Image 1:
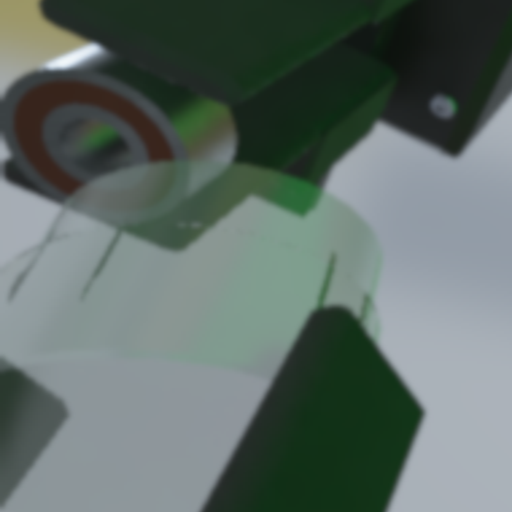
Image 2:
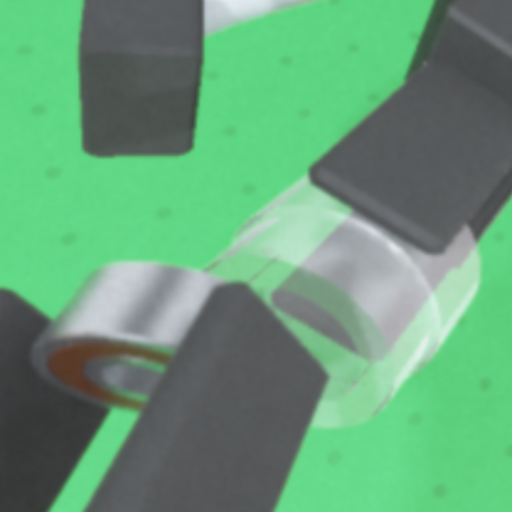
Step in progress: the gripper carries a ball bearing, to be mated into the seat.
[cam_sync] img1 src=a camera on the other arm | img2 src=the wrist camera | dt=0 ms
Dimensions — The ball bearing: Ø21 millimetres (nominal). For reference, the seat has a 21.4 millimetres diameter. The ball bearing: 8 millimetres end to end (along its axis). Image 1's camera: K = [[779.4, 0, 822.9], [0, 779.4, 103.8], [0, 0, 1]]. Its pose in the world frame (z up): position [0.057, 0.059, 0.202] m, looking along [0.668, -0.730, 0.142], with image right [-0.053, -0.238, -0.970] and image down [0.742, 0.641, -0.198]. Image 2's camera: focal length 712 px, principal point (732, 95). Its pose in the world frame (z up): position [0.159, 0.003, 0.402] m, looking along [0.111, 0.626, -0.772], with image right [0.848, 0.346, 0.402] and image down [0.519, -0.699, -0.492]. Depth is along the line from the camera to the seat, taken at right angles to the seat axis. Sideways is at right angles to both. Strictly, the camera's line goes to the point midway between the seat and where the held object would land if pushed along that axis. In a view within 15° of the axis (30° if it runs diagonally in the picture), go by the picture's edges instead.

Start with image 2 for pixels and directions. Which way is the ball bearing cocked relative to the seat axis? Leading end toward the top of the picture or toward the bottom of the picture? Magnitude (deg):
20° up
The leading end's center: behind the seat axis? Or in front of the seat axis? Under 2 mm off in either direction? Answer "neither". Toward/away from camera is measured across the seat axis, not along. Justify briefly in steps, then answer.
Image 2: leading end at (185, 311), seat at (289, 347)
Image 1: leading end at (95, 148), seat at (231, 254)
Let g be the gap along the axis, d the offset away from image 2's camera, and s the offset downward in image 2
s ≈ -12.3 mm
In image 2 it looks 3.2 mm out along the axis: 0.84 g + 0.55 d + 0.03 s = 3.2
In image 1 it looks -16.6 mm across the axis (right is positive): 0.64 d + 0.77 s = -16.6
Solving: g = 11.5 mm, d = -11.1 mm
Final answer: In front
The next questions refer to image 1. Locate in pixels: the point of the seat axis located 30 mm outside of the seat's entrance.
(299, 90)
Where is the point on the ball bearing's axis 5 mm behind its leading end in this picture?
(129, 128)
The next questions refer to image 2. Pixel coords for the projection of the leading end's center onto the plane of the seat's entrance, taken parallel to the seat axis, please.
(257, 251)
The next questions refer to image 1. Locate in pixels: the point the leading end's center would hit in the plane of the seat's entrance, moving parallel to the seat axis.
(46, 224)
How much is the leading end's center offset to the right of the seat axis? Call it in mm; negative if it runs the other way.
-16.5
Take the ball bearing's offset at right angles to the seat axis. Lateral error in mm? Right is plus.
-16.5 mm
